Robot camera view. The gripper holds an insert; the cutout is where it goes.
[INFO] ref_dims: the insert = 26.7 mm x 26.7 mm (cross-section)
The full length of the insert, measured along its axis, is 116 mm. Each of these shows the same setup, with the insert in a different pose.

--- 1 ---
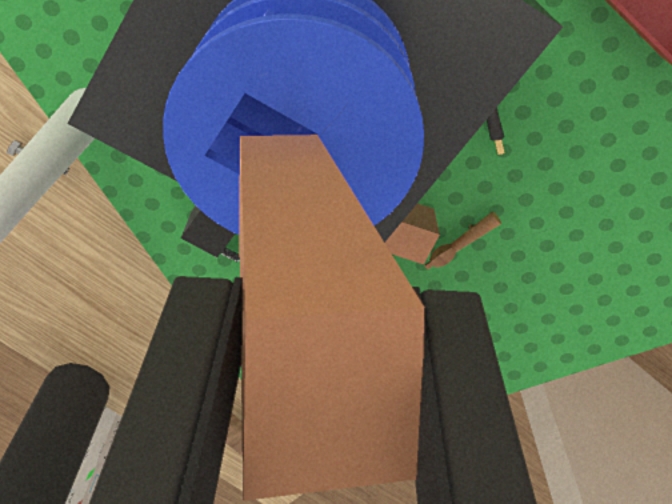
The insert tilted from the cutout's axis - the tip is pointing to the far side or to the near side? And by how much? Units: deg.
20 degrees to the far side
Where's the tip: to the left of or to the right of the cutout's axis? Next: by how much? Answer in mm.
8.4 mm right
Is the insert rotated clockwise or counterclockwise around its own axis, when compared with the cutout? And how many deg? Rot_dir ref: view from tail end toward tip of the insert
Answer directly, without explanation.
30 degrees counterclockwise
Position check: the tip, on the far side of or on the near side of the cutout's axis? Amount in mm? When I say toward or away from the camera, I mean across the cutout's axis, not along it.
2.7 mm to the far side
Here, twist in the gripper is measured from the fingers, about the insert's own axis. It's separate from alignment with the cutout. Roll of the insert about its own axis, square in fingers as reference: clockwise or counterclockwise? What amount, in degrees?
2 degrees counterclockwise
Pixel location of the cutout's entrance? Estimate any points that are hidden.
(260, 145)

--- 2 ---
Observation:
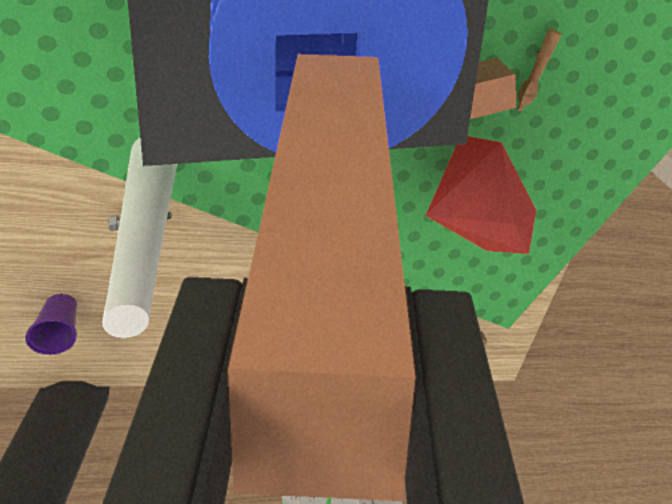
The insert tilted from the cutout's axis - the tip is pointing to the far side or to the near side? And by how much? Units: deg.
6 degrees to the far side
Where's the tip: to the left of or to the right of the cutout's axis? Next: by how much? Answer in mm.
4.1 mm right
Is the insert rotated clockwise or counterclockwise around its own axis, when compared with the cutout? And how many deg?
1 degree counterclockwise
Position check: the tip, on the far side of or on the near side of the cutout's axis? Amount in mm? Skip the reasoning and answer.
1.7 mm to the far side
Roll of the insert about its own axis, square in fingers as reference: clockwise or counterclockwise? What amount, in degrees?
1 degree counterclockwise
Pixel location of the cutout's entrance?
(317, 72)

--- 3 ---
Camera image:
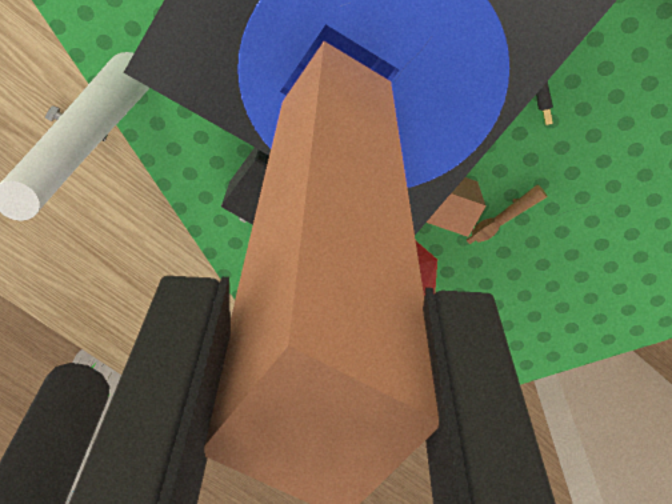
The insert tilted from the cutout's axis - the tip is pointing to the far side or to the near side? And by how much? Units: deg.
0 degrees
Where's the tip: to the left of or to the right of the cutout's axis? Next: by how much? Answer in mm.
0.7 mm left
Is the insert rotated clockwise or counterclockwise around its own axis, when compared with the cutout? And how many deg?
0 degrees
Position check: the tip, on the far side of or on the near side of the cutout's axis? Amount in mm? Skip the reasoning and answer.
1.2 mm to the far side
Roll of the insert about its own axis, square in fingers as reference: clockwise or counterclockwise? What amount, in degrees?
30 degrees clockwise
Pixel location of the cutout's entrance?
(339, 81)

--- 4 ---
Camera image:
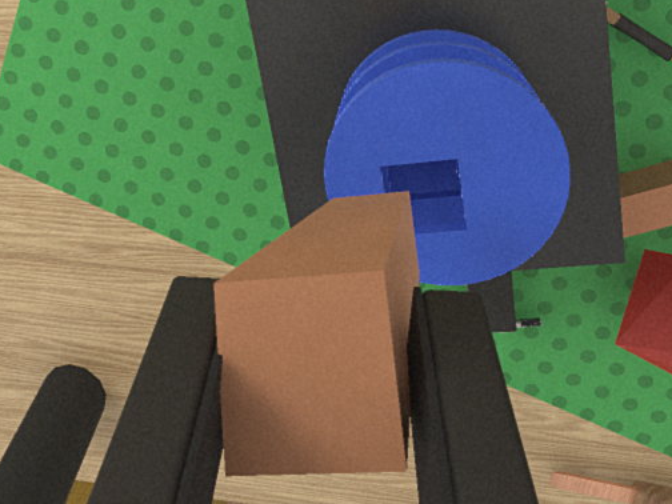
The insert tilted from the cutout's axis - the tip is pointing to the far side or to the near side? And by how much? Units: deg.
22 degrees to the far side
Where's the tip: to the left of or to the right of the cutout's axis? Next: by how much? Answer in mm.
17.4 mm left
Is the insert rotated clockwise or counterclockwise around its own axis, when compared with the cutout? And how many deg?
0 degrees
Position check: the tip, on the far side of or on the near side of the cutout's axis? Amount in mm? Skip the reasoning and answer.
2.6 mm to the near side
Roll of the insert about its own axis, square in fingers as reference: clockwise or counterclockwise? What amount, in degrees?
9 degrees counterclockwise
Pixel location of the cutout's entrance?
(423, 198)

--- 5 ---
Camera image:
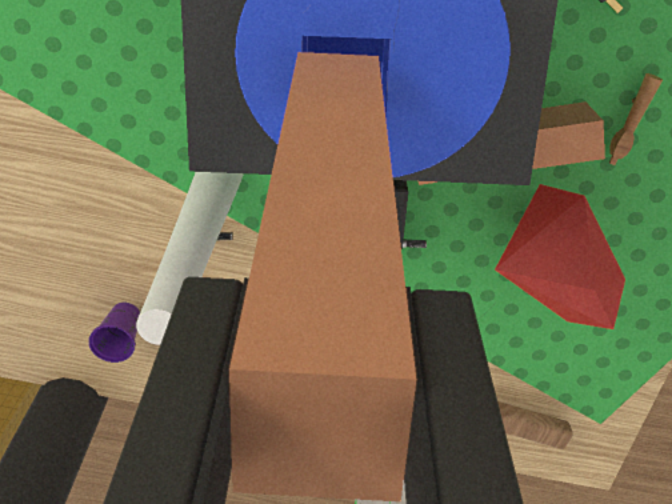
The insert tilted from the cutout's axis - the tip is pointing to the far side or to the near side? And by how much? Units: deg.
3 degrees to the near side
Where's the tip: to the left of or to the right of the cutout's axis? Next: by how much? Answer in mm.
2.7 mm left
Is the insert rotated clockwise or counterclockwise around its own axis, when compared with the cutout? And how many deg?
1 degree clockwise
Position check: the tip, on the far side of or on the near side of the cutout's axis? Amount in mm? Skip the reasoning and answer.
2.0 mm to the far side
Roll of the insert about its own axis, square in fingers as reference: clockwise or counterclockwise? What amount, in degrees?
0 degrees
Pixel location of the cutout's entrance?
(344, 78)

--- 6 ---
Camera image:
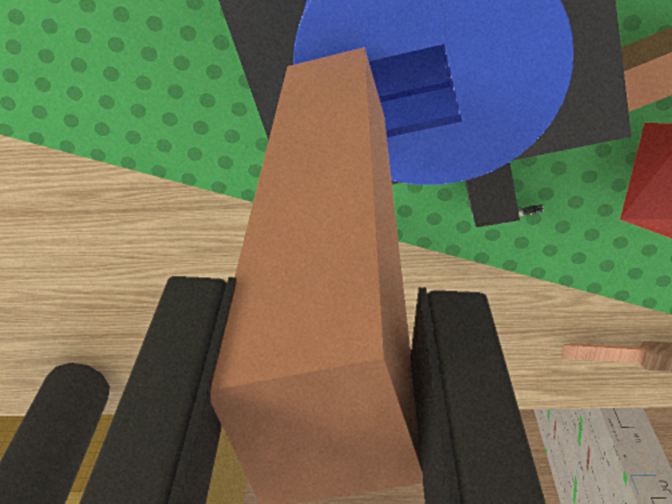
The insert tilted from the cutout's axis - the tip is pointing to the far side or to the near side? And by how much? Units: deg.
0 degrees
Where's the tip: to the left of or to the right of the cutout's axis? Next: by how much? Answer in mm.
25.1 mm left
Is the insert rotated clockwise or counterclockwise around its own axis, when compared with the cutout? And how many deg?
0 degrees
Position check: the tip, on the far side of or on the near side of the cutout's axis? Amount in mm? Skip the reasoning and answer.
3.4 mm to the near side
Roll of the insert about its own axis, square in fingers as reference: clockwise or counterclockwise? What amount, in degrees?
18 degrees counterclockwise
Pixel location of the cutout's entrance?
(410, 93)
